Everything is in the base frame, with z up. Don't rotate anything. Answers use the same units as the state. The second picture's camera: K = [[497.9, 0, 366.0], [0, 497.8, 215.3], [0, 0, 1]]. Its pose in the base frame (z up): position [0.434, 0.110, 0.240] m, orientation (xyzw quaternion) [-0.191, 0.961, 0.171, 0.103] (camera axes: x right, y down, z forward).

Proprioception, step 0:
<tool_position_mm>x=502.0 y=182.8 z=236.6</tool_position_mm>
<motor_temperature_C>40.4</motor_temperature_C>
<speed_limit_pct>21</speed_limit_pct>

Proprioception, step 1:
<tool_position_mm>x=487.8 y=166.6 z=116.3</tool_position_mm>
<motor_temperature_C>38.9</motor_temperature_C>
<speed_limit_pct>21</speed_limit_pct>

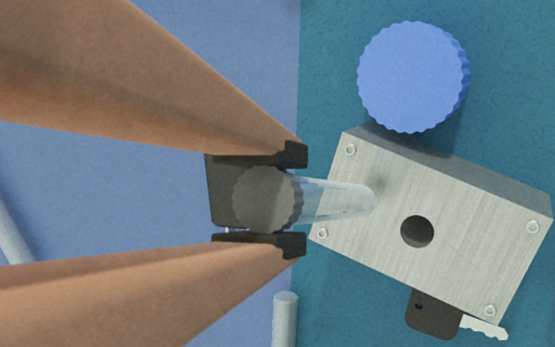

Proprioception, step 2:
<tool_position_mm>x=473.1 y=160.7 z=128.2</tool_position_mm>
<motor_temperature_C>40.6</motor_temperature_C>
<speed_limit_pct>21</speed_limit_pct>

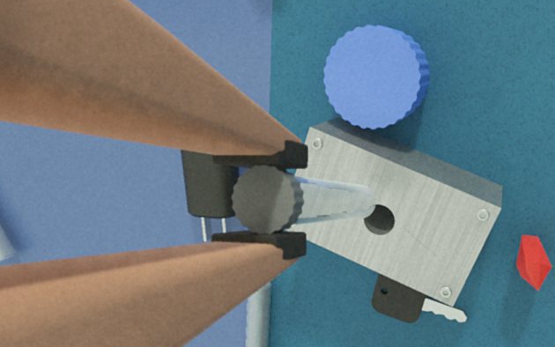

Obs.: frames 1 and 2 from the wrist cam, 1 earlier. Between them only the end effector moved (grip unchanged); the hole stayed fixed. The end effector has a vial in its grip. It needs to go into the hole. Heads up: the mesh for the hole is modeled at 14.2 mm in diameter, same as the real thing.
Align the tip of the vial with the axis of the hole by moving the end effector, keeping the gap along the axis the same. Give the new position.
x=466.7 y=174.3 z=128.2
